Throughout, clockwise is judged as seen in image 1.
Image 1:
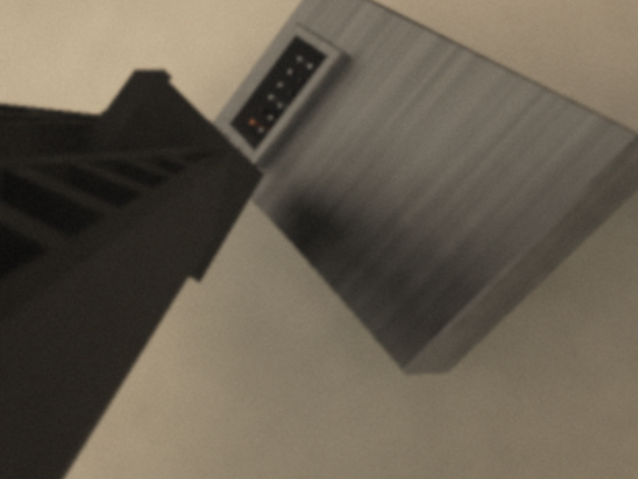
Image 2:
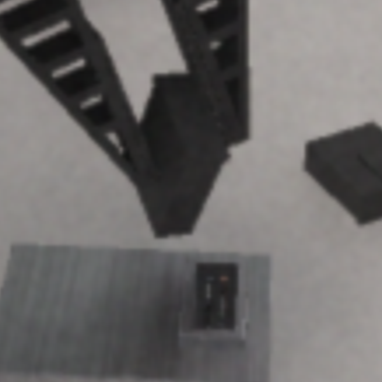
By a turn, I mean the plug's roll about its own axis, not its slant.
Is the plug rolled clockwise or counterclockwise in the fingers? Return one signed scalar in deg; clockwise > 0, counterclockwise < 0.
6.0
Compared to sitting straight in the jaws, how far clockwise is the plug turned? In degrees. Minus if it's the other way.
6.0
